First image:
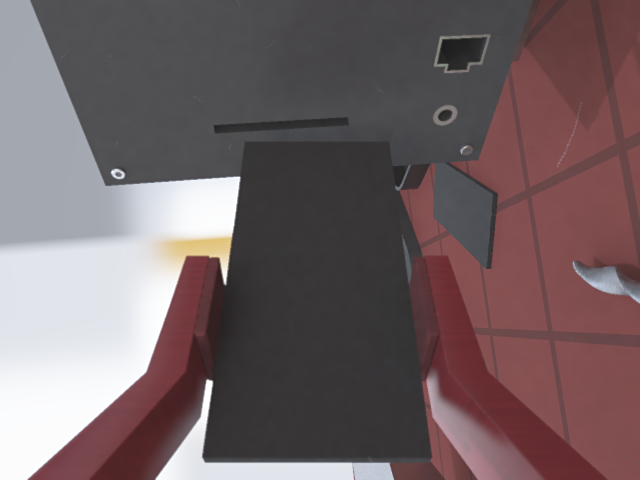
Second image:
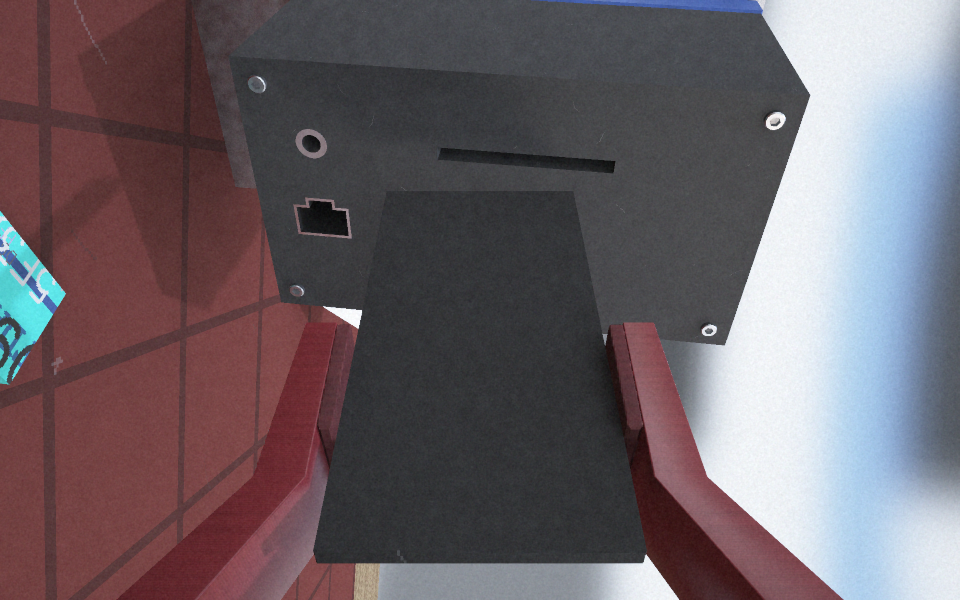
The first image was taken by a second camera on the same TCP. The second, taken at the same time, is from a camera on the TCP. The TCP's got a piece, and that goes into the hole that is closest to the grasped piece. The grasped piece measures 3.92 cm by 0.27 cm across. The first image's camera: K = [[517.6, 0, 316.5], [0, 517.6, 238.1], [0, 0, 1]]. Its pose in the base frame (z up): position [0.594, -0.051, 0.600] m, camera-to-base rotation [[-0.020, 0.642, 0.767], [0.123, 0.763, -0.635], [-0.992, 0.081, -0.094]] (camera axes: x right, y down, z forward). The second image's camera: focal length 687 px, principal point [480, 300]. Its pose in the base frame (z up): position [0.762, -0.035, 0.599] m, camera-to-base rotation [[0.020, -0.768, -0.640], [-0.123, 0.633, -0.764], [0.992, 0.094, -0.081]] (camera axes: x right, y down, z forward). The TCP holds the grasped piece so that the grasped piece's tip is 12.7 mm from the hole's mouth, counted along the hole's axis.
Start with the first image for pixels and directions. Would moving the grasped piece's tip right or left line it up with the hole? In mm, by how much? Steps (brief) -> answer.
Tip at [317, 145], hole at [282, 125]
Gap along the axis ≈ 12.7 mm
Pushed straight in, it lands at [311, 116]
Its miss has a component of 29.9 px right
Scale that way ≈ 3.44 px/mm
Offset = 29.9 / 3.44 = 8.7 mm
So: 8.7 mm left
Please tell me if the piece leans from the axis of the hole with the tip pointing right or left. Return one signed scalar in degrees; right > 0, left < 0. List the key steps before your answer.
Tip at [317, 145]
50 mm back along its center line: [317, 299]
If it were straight, that would be at [345, 297]
The difference has a component of 28.8 px left
At about 4.71 px/mm, that's 28.8 / 4.71 = 6.1 mm
Its tail end leans asin(6.1 / 50) = 7° that way, so its tip points right
So: +7
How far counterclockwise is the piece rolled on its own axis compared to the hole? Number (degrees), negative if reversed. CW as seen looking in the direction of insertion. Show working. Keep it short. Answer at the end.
Across its tip, its midline runs from [245, 145] to [388, 145]
Matched to the hole, that would run from [245, 143] to [388, 146]
So it's rolled about 1° counterclockwise
So: +1
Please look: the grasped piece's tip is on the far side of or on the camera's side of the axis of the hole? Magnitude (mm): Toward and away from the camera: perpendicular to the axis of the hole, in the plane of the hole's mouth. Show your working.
The first image: tip at [317, 145], hole at [282, 125]
The second image: tip at [480, 196], hole at [524, 160]
Let g be the gap along the axis, d the offset away from the first image's camera, and s the offset to the right in the first image
s ≈ 8.7 mm
In the first image it looks 6.3 mm out along the axis: 0.61 g + 0.79 d - 0.04 s = 6.3
In the second image it looks 8.7 mm out along the axis: 0.47 g - 0.86 d + 0.17 s = 8.7
Solving: g = 12.7 mm, d = -1.4 mm
So: 1.4 mm to the camera's side
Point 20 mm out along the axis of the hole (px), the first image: [288, 171]
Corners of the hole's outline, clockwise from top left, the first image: [213, 125], [350, 116], [349, 125], [214, 133]
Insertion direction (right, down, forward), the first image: [-0.12, -0.76, 0.64]
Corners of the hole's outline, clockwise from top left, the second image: [436, 147], [615, 161], [613, 173], [437, 159]
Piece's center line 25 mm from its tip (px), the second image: [480, 266]
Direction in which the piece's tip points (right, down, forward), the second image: [0.00, -0.64, 0.77]
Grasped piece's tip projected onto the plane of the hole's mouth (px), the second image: [486, 167]
